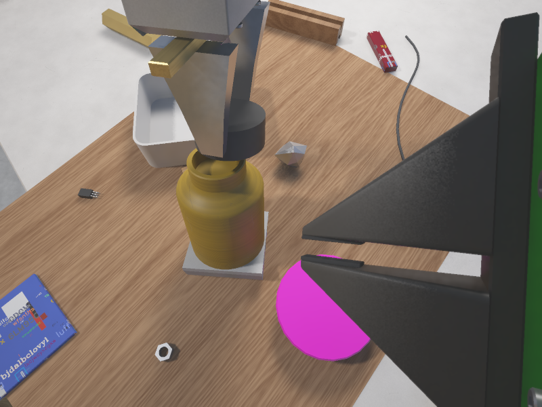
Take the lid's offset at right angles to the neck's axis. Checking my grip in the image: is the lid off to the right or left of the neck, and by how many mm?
Right, 11.8 mm
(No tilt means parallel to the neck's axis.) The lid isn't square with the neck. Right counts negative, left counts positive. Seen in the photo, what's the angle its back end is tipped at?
-2°
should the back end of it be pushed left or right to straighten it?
left
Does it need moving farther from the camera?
Yes.
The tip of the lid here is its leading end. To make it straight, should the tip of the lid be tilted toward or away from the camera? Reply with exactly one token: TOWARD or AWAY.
AWAY
